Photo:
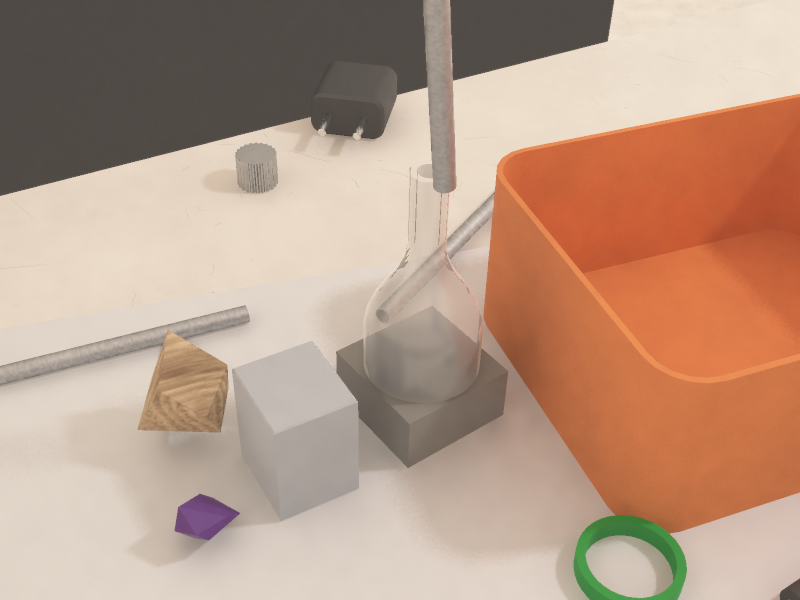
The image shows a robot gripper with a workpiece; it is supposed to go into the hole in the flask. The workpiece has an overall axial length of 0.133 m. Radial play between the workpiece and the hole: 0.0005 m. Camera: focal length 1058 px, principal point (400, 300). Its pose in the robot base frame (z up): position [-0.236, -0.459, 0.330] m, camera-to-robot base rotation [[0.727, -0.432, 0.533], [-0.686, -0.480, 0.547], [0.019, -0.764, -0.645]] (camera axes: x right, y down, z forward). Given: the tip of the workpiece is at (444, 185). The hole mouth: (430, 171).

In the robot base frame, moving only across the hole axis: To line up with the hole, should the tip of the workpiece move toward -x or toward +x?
+x

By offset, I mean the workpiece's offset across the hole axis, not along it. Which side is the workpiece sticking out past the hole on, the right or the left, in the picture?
right

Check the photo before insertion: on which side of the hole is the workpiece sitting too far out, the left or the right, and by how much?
The right, 5.2 mm

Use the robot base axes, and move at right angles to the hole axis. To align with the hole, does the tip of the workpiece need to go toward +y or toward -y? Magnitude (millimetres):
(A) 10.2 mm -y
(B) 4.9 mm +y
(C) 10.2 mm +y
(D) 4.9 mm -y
C

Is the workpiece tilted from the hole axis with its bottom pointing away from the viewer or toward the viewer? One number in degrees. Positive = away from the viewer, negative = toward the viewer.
5

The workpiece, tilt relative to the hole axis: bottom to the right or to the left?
right

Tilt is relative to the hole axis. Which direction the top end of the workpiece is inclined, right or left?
It is inclined to the left.

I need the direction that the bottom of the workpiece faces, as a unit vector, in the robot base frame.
[0.12, 0.00, -0.99]

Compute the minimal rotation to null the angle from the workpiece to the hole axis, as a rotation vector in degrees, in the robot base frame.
[0, 7, 0]

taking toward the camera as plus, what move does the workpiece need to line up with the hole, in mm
-9.4 mm

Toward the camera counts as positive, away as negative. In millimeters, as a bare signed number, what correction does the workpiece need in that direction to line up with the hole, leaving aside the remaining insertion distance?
-9.4

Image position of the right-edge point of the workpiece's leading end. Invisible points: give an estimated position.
(456, 185)

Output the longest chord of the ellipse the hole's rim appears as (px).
26

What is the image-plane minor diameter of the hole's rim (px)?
14

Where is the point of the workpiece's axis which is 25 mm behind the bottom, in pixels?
(442, 123)

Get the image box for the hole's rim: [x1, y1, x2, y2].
[417, 163, 443, 178]

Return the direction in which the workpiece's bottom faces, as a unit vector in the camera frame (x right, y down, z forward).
[0.07, 0.70, 0.71]

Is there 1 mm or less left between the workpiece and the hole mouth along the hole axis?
yes

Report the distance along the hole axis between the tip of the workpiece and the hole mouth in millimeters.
0.6 mm

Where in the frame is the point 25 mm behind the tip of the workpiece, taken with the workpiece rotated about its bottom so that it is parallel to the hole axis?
(448, 119)

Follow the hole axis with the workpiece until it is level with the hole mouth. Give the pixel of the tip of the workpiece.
(444, 187)
